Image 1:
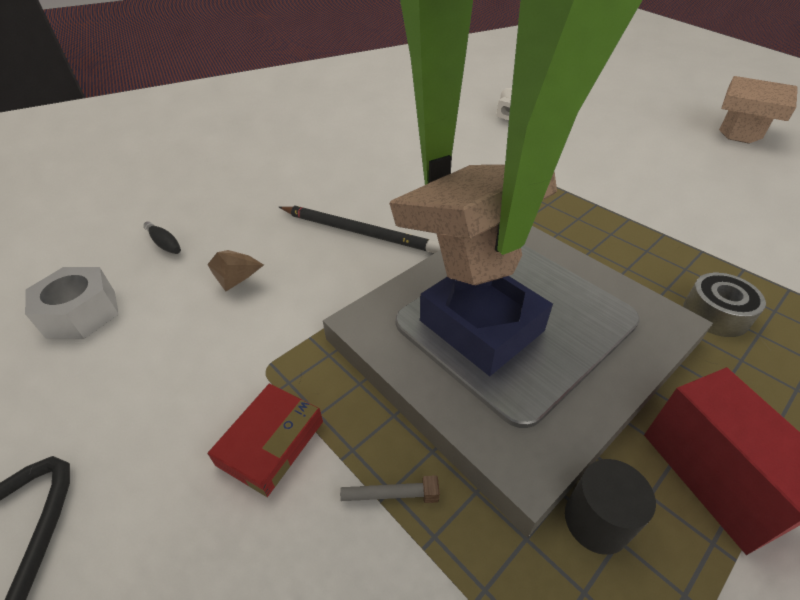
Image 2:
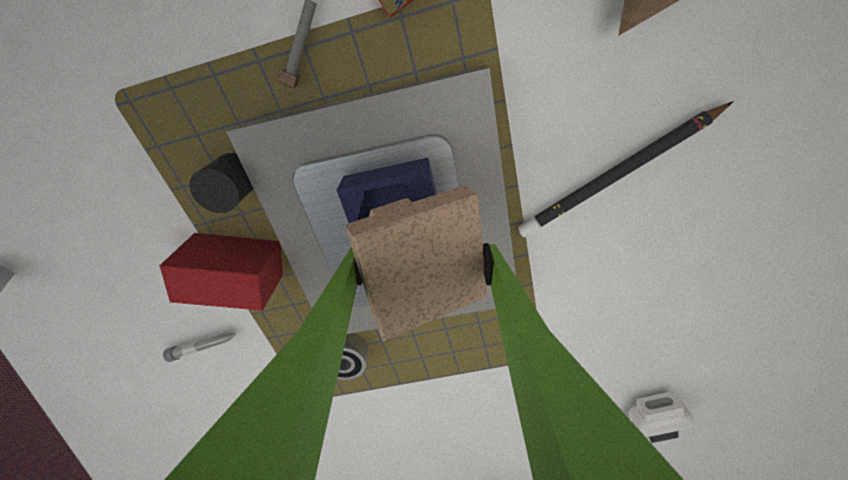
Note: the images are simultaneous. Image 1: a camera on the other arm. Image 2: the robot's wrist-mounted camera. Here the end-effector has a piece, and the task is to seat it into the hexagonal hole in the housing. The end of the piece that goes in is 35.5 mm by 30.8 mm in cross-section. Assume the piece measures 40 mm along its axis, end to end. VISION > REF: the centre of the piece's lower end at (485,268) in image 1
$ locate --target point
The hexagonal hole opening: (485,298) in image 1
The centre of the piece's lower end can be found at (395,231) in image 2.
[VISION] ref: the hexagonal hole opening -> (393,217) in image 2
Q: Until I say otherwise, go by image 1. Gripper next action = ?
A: Tilt the piece's rear end 19° right and 15° to the near side, pivoting on its leading end. Turn it 3° counterclockwise, as seen from its rear end. Move the piece 0.2 cm right. Then slide it straight in.
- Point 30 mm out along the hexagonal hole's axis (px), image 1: (493,249)
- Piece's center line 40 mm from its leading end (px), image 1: (467,183)
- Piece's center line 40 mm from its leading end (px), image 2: (429,270)
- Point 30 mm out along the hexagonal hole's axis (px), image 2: (388,247)
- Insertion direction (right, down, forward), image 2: [0.00, -0.50, 0.86]
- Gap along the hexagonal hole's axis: 1.8 cm
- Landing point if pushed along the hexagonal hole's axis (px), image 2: (397,215)
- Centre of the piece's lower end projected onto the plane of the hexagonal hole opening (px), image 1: (481,296)
